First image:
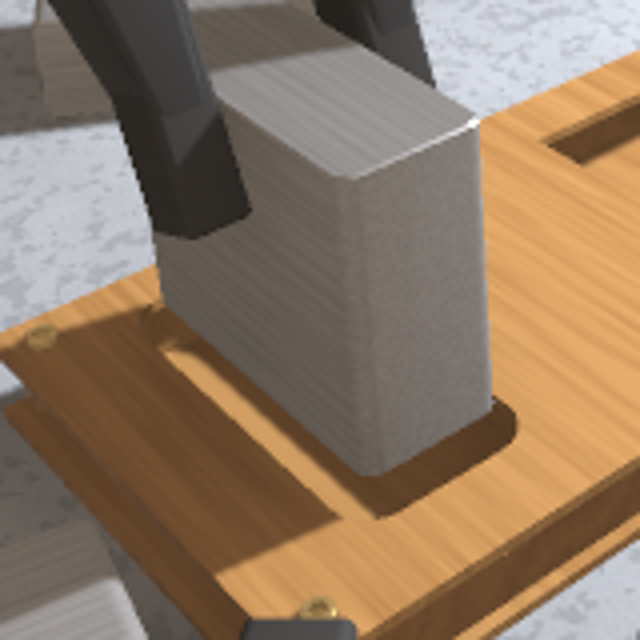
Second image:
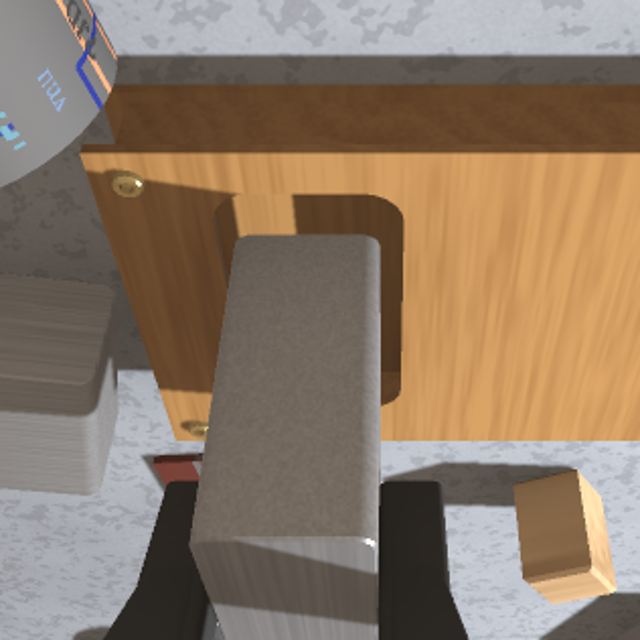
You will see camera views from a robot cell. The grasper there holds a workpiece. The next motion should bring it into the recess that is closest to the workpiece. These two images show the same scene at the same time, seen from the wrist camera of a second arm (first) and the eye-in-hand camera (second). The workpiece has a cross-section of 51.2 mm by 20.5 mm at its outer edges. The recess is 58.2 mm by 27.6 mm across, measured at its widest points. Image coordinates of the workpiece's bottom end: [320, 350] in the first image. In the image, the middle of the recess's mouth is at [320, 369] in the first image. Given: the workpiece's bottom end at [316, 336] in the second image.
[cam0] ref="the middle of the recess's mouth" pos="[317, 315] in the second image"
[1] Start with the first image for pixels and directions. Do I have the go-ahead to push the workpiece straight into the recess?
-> Yes. It's lined up and straight, so push it straight in.
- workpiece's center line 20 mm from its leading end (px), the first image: [307, 225]
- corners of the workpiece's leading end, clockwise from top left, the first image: [155, 297], [281, 240], [501, 407], [368, 485]
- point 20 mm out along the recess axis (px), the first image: [307, 247]
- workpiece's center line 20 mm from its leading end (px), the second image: [308, 454]
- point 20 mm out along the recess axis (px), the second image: [309, 429]
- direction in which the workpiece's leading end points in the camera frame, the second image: [0.00, -0.71, 0.71]
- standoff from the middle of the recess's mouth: 3.7 mm
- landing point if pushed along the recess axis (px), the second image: [317, 317]
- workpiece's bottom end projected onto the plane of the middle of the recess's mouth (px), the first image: [322, 371]
